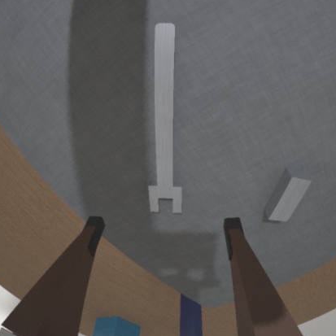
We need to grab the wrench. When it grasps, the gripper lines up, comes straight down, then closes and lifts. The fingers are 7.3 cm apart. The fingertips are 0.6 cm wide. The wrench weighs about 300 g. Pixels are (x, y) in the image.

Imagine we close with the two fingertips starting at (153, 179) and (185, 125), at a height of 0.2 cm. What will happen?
A finger hits the wrench on the way in.
